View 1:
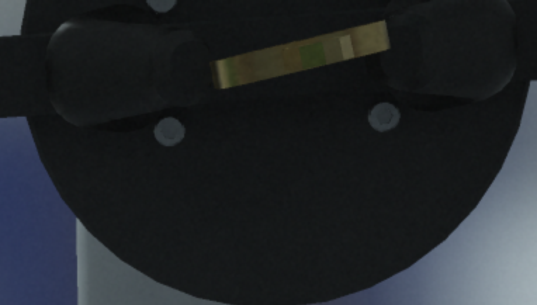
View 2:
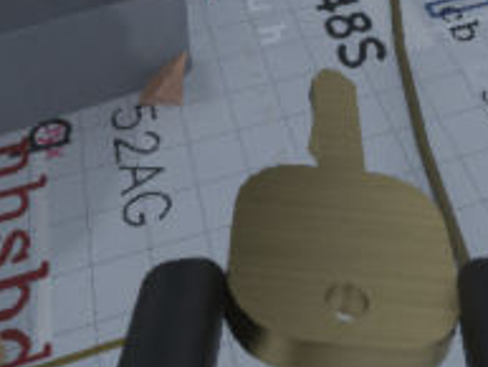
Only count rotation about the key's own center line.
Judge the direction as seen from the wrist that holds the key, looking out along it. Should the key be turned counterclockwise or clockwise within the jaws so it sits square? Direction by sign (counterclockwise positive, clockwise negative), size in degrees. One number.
9
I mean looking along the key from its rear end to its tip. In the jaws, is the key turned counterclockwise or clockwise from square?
clockwise
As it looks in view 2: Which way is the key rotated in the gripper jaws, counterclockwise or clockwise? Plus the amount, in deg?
clockwise, 9 deg
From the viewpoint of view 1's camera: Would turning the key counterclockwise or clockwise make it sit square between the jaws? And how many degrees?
clockwise, 9 deg
